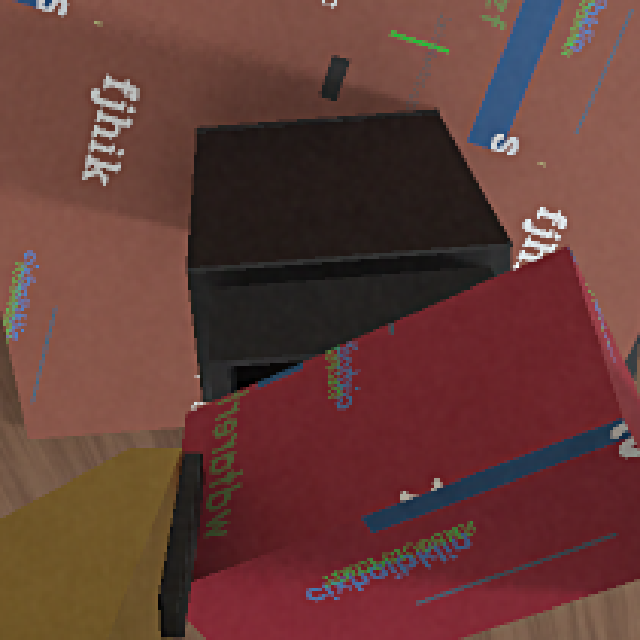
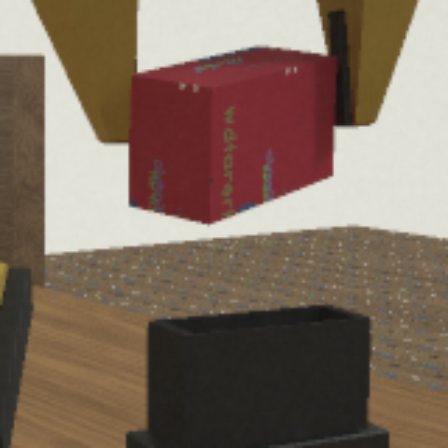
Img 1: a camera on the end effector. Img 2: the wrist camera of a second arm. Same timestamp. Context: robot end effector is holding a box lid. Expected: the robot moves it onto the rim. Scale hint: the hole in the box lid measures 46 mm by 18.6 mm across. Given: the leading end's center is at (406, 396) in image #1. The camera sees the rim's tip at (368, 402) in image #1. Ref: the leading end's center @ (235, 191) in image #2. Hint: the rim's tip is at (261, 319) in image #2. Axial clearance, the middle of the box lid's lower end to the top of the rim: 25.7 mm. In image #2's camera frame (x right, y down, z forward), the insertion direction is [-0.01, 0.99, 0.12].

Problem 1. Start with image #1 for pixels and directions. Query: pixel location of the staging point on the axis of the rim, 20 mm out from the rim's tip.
(385, 480)

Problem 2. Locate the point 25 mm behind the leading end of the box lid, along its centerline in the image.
(420, 553)

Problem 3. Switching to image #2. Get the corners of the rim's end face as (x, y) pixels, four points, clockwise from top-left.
(147, 320), (327, 304), (371, 317), (185, 336)

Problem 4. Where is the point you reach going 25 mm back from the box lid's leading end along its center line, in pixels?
(238, 79)

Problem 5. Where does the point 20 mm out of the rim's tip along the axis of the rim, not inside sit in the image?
(262, 225)

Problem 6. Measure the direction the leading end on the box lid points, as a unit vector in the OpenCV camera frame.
[-0.01, 0.95, 0.30]

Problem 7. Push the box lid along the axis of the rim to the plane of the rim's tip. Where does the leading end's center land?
(233, 306)

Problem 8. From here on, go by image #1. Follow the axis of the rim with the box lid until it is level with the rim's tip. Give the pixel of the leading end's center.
(380, 303)

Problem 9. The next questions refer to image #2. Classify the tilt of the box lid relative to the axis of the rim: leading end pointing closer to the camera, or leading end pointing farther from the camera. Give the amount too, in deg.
Farther, 10°

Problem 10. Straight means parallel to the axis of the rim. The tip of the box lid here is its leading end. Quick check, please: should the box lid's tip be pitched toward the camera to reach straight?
Yes

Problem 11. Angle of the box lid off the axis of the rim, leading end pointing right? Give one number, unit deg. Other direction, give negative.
-1

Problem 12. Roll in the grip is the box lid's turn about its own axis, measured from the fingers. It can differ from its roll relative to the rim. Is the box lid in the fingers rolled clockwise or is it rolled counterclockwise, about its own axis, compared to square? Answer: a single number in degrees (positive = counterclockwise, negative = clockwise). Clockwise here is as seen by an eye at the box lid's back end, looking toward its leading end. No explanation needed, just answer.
30

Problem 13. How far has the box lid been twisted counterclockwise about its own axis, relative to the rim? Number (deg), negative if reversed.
26

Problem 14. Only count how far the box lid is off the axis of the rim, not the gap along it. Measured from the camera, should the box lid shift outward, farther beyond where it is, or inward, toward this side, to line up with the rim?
Inward

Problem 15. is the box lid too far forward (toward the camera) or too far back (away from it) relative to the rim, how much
too far back, 14.6 mm

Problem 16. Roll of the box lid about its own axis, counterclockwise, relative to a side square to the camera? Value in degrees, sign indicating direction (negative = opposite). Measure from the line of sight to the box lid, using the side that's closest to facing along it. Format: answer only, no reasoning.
-34

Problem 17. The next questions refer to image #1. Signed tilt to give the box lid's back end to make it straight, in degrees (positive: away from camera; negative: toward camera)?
-9°

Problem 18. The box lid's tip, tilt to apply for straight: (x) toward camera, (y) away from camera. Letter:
y
